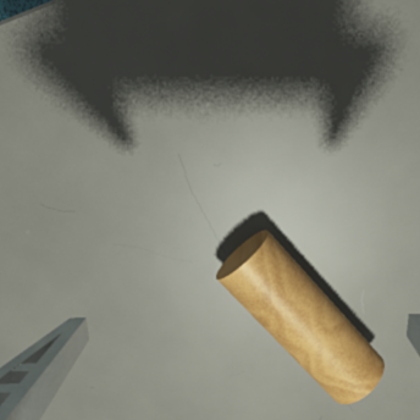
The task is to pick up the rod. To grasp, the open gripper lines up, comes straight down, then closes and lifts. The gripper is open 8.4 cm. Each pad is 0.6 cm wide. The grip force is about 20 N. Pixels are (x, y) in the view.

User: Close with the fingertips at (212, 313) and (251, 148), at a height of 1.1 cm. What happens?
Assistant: A finger catches its edge, and pushes it aside.
